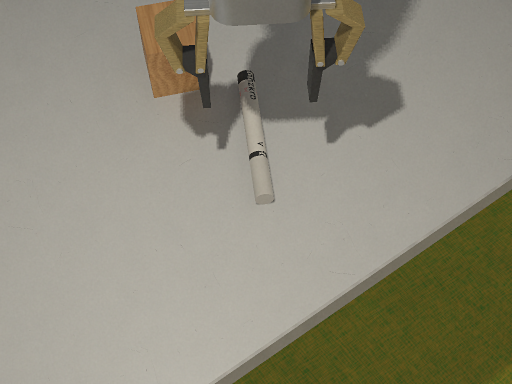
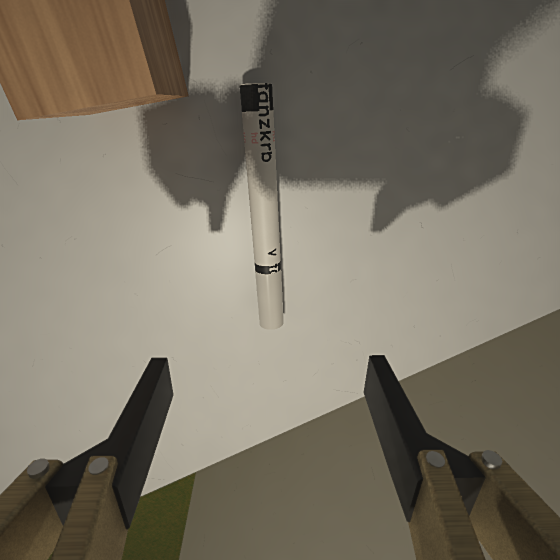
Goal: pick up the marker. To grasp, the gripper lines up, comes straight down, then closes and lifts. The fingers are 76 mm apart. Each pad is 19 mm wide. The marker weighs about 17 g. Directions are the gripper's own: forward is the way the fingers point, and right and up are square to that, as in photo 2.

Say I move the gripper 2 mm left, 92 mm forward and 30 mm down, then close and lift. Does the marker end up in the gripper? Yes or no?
Yes
